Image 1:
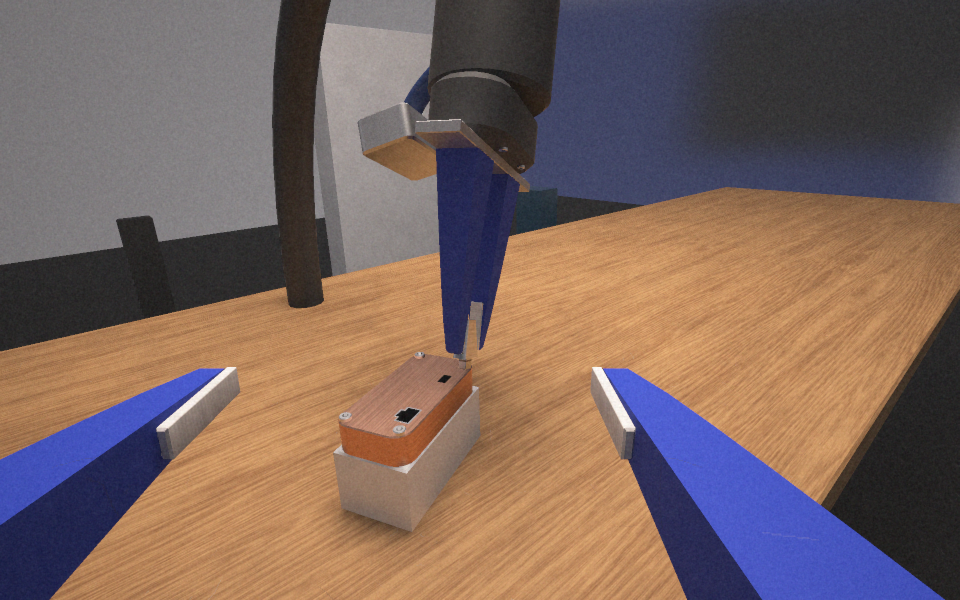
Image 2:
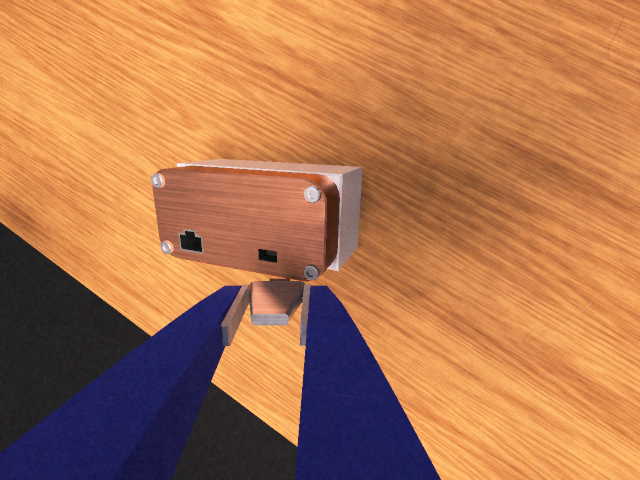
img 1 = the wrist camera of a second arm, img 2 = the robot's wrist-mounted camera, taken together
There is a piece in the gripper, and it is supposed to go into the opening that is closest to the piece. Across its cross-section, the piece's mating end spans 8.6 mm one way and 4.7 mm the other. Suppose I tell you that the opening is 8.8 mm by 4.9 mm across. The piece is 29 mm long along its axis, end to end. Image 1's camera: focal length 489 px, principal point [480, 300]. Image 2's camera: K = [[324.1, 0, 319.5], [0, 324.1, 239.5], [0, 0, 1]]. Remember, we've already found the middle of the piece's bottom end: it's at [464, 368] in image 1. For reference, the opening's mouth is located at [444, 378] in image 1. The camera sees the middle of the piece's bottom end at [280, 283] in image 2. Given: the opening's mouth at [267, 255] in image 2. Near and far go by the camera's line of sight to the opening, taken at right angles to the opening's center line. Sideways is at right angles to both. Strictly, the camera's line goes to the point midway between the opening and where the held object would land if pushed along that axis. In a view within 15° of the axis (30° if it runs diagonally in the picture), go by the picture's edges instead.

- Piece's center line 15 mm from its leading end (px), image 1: [467, 342]
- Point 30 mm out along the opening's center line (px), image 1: [441, 331]
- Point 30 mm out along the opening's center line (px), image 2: [225, 284]
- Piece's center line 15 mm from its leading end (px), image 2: [275, 300]
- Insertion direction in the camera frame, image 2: [0.35, -0.28, 0.89]
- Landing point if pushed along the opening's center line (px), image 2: [284, 278]
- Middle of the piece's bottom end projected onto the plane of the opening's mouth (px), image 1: [464, 375]
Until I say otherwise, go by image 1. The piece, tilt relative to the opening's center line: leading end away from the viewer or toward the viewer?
Toward
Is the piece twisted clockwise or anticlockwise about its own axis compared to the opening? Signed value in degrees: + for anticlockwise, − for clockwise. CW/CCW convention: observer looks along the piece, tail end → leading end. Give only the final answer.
2
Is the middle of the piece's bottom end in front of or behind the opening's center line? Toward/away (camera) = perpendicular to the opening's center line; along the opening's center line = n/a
Behind
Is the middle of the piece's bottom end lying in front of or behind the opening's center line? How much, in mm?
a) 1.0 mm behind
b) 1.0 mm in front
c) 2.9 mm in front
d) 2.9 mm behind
d
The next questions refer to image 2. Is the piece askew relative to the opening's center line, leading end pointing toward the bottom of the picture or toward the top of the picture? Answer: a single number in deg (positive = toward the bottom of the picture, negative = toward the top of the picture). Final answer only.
-13
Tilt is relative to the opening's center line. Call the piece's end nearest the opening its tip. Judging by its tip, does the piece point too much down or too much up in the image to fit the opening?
up
